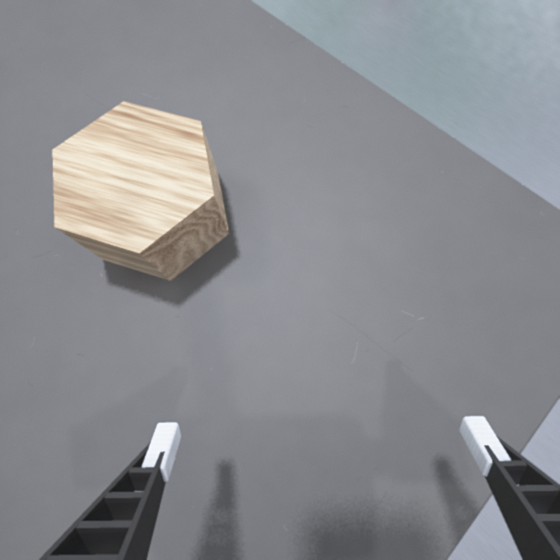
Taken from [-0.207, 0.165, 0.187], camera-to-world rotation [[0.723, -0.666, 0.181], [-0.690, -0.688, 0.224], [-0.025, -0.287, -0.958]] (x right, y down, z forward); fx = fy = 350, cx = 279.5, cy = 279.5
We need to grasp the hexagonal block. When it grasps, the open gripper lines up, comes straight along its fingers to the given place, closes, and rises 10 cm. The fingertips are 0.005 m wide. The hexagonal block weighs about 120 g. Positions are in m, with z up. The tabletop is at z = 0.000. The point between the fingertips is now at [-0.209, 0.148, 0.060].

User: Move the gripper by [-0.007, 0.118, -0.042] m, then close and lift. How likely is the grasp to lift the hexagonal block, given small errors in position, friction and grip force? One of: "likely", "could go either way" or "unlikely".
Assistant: could go either way

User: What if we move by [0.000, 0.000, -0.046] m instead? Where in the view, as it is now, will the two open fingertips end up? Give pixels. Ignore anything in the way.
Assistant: [209, 417] and [413, 412]

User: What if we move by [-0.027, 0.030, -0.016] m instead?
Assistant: [90, 416] and [333, 411]

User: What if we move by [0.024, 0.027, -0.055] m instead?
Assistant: [215, 340] and [397, 336]
